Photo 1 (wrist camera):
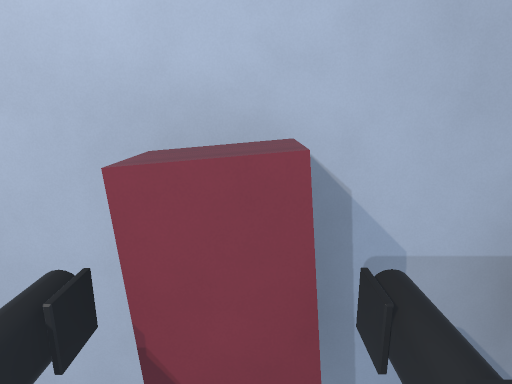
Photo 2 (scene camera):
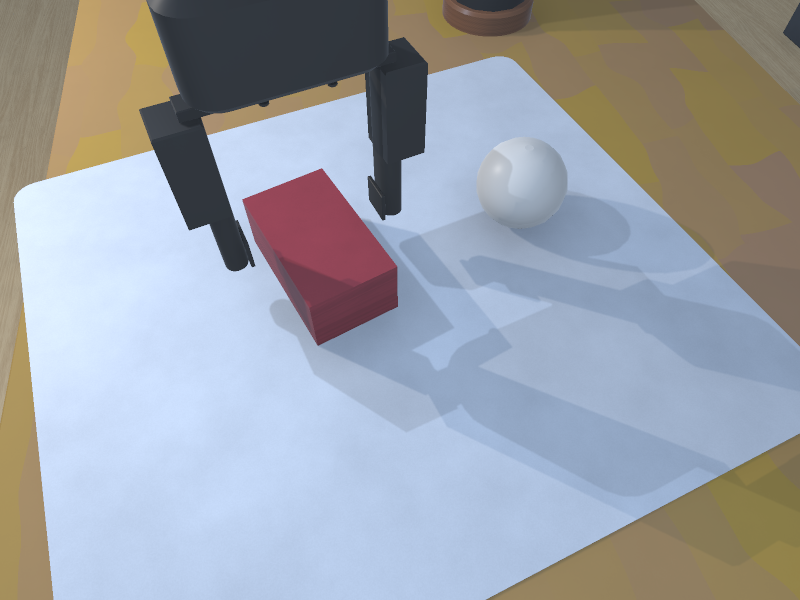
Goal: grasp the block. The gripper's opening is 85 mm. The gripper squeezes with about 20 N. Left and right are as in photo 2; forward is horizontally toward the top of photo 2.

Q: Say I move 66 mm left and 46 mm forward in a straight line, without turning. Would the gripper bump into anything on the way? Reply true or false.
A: true
